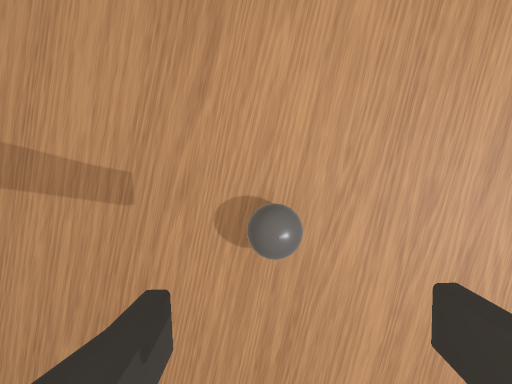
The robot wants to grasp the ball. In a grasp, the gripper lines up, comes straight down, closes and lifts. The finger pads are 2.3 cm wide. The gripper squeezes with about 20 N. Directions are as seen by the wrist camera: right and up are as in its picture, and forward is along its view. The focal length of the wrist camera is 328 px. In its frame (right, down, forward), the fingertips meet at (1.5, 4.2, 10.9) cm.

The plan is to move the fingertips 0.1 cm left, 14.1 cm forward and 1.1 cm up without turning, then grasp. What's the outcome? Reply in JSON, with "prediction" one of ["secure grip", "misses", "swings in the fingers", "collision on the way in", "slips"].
{"prediction": "secure grip"}

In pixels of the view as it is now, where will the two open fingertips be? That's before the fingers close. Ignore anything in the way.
(217, 234) and (330, 231)

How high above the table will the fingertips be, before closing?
2.4 cm
